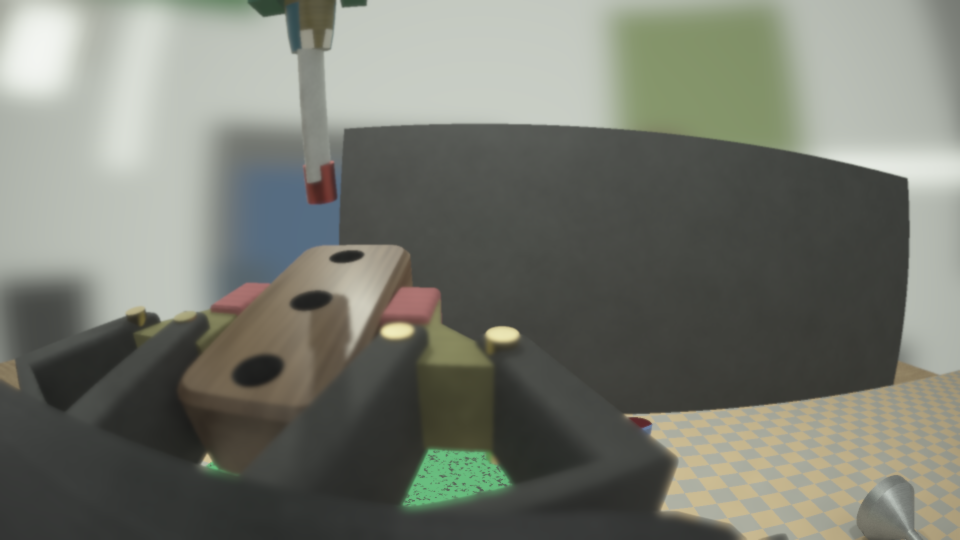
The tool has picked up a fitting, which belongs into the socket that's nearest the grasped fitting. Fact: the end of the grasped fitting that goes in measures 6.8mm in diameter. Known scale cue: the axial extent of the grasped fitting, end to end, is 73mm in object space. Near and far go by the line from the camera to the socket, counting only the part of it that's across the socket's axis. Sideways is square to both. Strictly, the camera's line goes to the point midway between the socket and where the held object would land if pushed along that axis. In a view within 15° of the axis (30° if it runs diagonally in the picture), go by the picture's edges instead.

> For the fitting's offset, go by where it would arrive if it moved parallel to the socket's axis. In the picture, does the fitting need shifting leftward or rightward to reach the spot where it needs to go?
It needs shifting rightward.
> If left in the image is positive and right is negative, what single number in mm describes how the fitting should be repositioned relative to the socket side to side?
-3.9 mm
